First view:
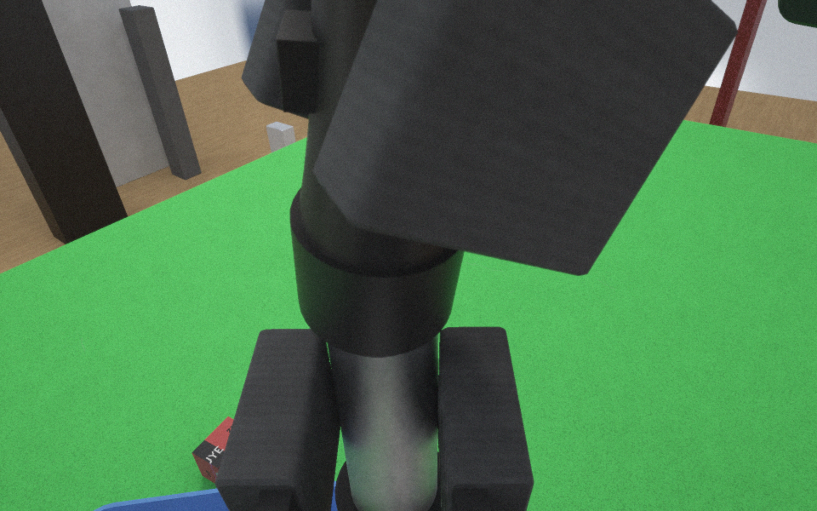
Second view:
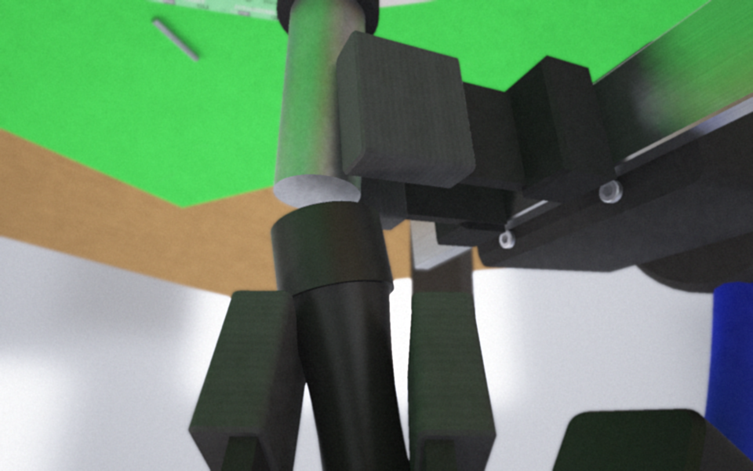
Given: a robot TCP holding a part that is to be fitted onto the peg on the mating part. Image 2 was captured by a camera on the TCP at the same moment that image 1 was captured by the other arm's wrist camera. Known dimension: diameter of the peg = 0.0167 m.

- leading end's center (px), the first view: [376, 293]
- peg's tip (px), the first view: [381, 315]
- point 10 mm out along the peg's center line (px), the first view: [377, 259]
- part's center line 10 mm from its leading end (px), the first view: [379, 239]
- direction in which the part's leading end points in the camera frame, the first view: [-0.08, 0.71, 0.70]
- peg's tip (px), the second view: [317, 194]
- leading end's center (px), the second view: [325, 225]
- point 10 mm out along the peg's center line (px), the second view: [314, 243]
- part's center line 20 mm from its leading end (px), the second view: [343, 329]
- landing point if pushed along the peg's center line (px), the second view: [327, 196]
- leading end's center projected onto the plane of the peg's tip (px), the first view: [379, 326]

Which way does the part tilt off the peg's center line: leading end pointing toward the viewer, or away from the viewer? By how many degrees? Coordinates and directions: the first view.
away, 11°

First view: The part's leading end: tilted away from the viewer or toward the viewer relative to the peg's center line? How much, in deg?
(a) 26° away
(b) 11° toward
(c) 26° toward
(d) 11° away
d

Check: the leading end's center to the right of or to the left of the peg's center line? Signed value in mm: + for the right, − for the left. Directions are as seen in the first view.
-0.5

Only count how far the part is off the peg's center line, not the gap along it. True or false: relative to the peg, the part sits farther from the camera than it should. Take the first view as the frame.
False

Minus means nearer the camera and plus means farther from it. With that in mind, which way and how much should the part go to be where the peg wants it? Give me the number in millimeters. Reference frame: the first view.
+2.1 mm

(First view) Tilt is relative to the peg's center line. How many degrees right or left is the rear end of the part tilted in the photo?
5° right.

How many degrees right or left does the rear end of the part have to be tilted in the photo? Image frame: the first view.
5° left.

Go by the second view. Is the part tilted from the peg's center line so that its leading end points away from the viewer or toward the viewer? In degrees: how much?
away, 3°

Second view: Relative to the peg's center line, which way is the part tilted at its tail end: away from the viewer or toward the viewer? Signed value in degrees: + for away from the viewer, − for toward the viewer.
-3

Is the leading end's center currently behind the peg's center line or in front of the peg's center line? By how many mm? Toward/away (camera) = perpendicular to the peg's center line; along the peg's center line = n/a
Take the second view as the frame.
behind, 0.9 mm
